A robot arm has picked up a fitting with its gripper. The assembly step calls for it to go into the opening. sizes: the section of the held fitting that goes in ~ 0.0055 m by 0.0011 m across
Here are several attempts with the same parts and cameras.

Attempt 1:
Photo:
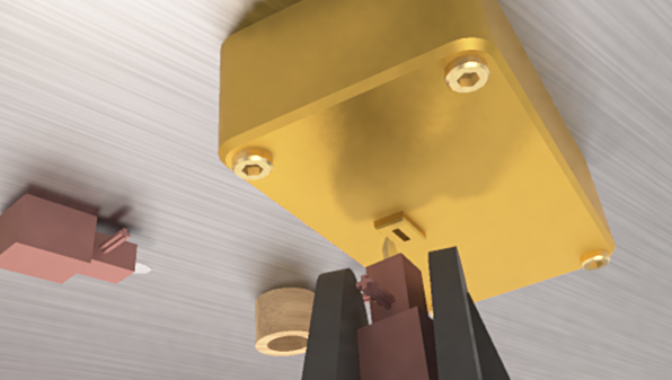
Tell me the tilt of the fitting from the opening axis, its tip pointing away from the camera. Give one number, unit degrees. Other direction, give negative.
5.8
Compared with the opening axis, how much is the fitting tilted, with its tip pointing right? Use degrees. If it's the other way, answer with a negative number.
0.0
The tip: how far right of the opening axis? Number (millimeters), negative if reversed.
-2.3
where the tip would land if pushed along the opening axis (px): x=387, y=225
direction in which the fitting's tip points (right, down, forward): [-0.12, -0.72, 0.68]
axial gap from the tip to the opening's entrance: 3.3 mm

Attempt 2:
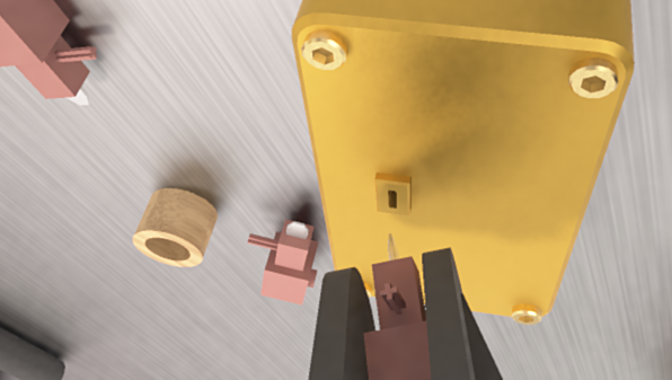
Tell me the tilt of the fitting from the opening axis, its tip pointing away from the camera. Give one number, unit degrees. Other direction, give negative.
-4.3
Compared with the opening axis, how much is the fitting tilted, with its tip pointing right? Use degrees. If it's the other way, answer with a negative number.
-17.6
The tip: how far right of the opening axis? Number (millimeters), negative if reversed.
1.0
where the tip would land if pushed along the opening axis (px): x=394, y=218
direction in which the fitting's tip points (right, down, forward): [-0.13, -0.83, 0.54]
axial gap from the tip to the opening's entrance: 3.7 mm

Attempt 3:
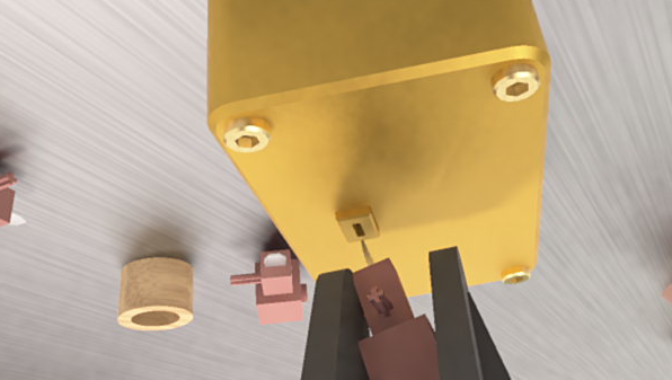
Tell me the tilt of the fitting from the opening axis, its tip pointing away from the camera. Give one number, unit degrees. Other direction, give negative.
0.8
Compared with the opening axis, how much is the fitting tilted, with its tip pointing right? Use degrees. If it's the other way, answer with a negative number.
-12.1
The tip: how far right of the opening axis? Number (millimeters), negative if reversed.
0.6
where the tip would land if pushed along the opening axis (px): x=363, y=238
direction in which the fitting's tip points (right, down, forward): [-0.34, -0.78, 0.53]
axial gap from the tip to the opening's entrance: 0.7 mm

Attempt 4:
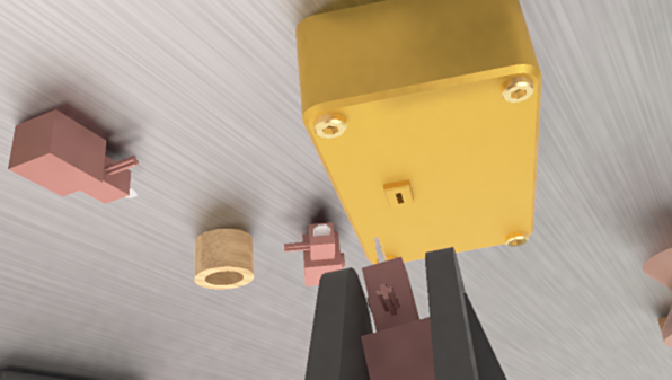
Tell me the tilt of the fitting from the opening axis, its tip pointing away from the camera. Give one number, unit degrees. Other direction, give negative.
0.8
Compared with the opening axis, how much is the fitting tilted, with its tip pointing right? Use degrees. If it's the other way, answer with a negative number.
-5.8
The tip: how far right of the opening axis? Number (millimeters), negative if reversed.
-5.9
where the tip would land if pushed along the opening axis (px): x=362, y=129
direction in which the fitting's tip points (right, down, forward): [-0.23, -0.81, 0.55]
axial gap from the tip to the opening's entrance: 24.1 mm

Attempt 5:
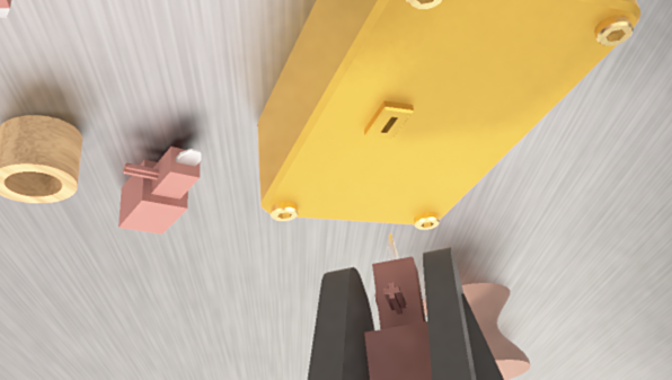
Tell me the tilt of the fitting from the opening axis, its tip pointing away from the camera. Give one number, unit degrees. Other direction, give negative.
0.0
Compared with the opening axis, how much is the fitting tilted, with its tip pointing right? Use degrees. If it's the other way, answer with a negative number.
0.0
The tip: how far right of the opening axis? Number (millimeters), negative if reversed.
-2.8
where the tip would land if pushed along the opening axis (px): x=375, y=132
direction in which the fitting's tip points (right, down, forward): [-0.13, -0.83, 0.54]
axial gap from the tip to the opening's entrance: 22.8 mm
